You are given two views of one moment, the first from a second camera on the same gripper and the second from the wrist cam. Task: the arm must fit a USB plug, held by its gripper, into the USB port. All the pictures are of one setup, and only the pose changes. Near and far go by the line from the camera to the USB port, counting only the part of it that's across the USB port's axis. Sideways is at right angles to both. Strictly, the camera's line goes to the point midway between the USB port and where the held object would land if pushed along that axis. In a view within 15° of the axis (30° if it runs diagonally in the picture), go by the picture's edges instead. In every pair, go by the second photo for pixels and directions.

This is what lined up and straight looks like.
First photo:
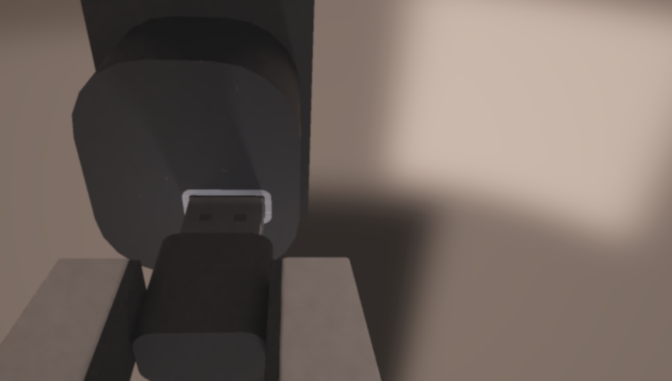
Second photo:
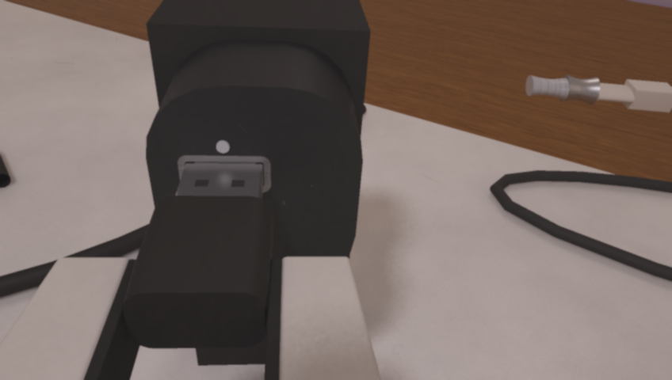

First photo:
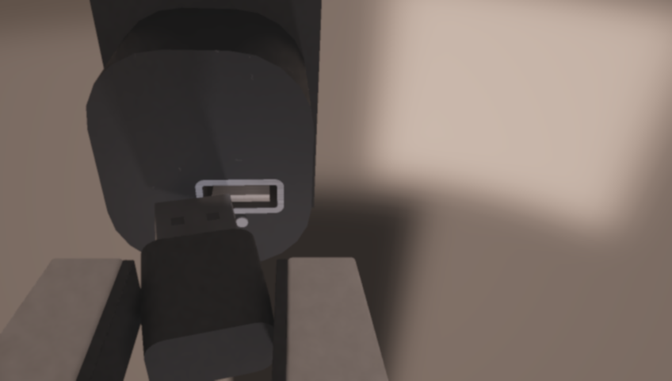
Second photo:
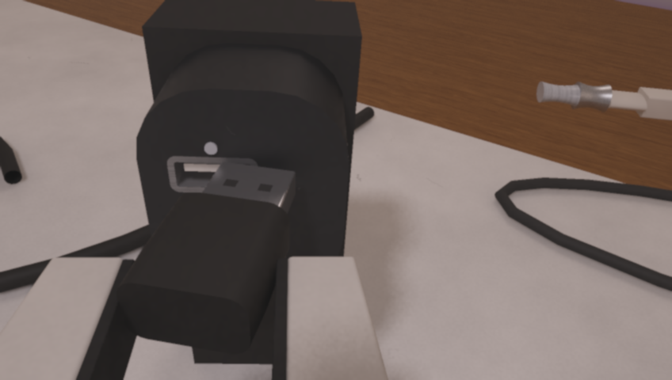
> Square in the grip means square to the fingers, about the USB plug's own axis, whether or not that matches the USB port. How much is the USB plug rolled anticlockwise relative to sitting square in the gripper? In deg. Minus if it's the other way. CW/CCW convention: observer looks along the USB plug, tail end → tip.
0
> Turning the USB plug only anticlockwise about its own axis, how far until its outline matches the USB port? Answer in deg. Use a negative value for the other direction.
0
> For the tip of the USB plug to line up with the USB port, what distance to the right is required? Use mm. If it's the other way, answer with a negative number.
-7.1
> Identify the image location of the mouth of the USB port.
x=213, y=175

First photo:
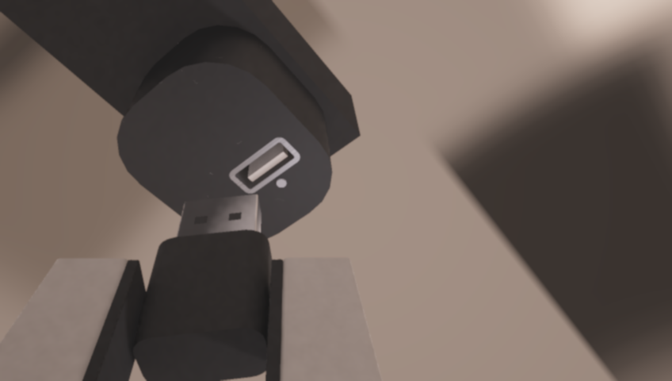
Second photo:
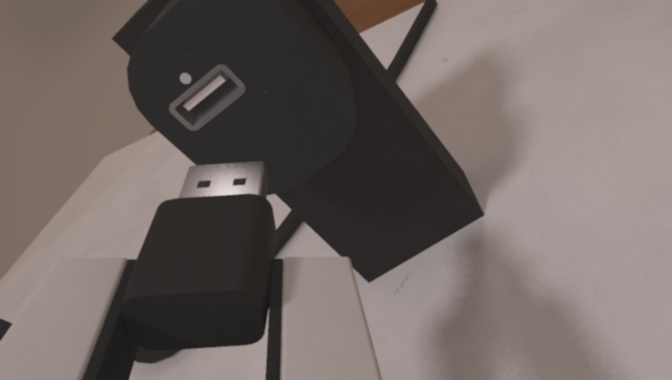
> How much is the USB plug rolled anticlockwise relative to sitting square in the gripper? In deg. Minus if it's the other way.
+6
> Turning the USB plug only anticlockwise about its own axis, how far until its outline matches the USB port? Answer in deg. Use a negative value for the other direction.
+34
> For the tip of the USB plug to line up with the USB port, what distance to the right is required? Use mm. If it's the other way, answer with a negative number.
-7.0
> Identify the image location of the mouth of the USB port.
x=207, y=98

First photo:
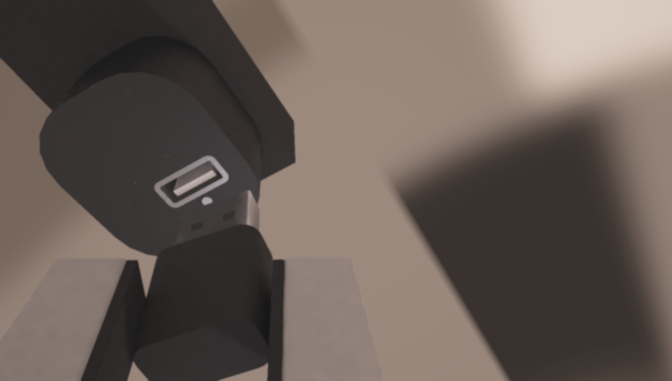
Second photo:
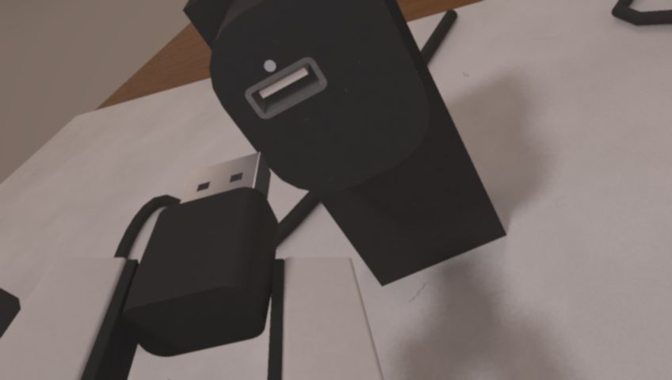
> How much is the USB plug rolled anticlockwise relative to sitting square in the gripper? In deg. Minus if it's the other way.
+21
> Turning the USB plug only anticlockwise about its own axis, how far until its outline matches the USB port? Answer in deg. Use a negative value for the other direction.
+11
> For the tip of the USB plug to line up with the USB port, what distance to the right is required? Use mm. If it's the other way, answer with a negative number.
+7.0
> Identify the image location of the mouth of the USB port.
x=285, y=89
